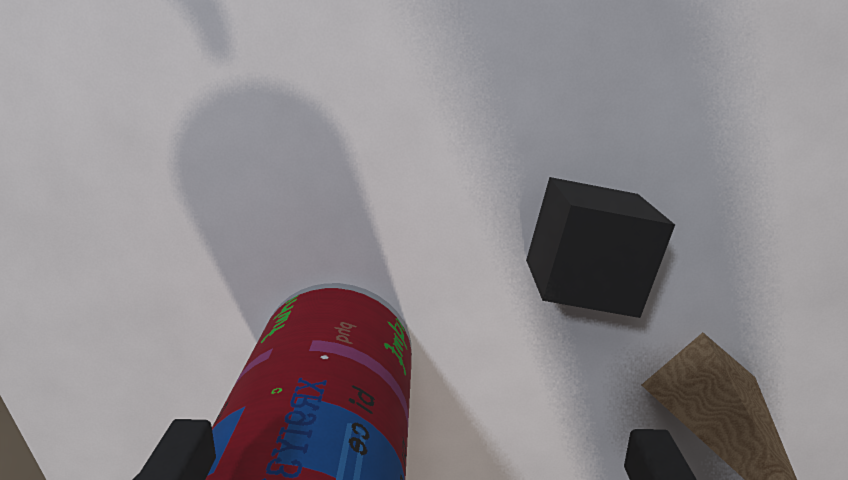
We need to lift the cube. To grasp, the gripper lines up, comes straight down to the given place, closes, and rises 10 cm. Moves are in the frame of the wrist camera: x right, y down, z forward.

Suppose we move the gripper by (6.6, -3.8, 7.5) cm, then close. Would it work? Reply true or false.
true

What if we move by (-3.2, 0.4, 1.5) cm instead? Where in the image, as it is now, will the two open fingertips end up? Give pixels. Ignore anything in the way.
(109, 434) and (477, 442)

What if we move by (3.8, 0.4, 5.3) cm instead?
(397, 392) and (685, 399)

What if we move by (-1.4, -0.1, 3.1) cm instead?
(205, 396) and (535, 403)

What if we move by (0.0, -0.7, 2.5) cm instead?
(249, 379) and (592, 386)
